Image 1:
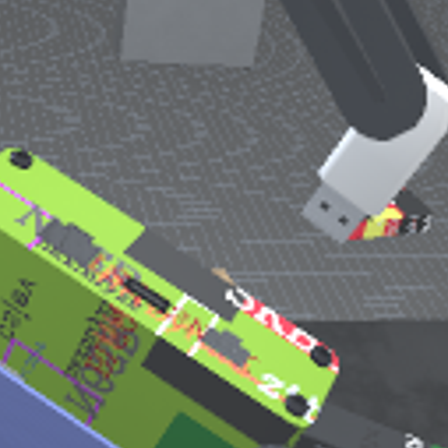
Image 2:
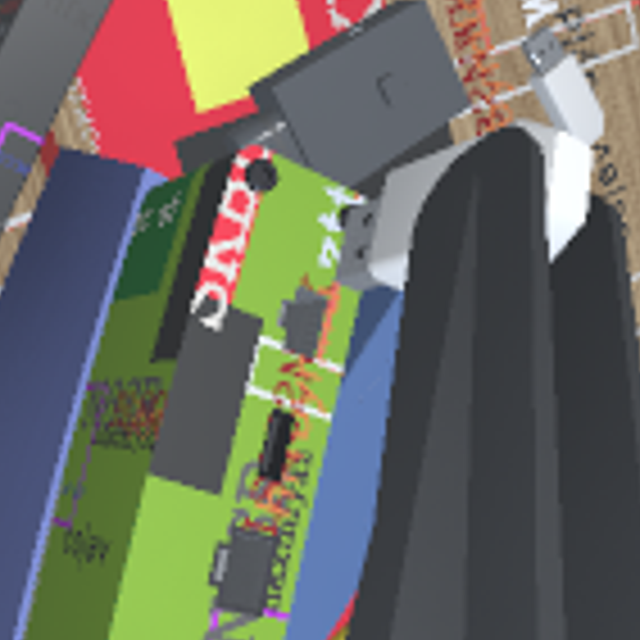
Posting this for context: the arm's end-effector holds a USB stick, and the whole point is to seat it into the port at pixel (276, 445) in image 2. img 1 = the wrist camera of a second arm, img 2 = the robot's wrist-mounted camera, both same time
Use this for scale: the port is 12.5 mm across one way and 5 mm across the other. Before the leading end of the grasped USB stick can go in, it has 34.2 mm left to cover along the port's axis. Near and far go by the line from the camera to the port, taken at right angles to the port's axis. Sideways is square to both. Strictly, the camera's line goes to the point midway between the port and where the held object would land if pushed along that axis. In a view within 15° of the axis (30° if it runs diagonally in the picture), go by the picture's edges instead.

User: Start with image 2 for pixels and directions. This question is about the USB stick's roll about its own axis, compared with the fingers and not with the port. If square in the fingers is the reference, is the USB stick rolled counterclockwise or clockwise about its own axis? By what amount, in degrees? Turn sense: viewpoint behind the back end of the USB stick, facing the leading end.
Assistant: Counterclockwise, 13°
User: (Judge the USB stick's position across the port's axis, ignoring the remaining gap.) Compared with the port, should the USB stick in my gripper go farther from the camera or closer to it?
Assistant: It should go farther from the camera.
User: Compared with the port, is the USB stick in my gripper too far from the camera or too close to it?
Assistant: It's too close to the camera.
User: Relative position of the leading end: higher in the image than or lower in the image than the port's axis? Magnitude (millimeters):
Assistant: Higher, 30 mm
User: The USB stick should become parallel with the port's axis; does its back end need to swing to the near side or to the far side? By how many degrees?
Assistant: Near side, 2°
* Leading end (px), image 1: (323, 225)
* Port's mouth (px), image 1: (147, 294)
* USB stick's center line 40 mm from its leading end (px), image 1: (421, 97)
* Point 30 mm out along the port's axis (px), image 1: (197, 203)
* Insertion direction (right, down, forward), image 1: [-0.34, 0.69, 0.63]
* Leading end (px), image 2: (353, 249)
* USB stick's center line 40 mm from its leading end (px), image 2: (545, 185)
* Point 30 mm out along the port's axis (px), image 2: (377, 448)
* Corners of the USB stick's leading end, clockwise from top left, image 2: (349, 207), (372, 219), (357, 292), (332, 281)
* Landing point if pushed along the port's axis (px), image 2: (242, 274)
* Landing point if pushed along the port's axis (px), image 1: (258, 323)
